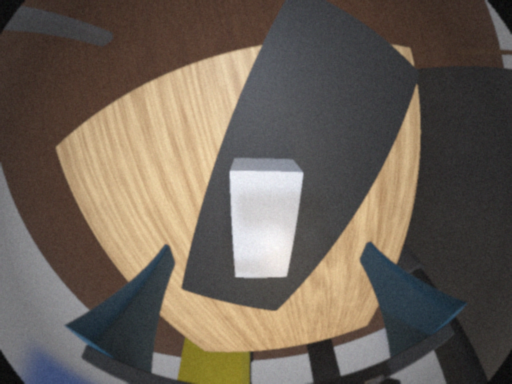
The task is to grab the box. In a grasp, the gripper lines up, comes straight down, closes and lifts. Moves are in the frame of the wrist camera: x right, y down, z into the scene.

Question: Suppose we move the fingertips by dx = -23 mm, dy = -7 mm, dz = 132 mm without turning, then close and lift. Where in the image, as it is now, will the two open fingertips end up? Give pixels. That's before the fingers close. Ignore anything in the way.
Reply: [202, 212] and [284, 212]

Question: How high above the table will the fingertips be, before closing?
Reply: 18 mm

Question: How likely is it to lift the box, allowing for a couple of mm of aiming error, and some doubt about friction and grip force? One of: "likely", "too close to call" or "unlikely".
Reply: unlikely

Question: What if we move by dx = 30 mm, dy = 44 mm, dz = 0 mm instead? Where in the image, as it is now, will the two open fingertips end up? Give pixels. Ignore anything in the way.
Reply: [236, 329] and [387, 307]

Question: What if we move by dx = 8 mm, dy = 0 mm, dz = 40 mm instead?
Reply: [207, 236] and [343, 234]

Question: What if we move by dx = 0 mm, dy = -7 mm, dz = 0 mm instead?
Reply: [171, 240] and [363, 238]

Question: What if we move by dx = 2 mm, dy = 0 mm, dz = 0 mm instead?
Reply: [176, 254] and [366, 250]
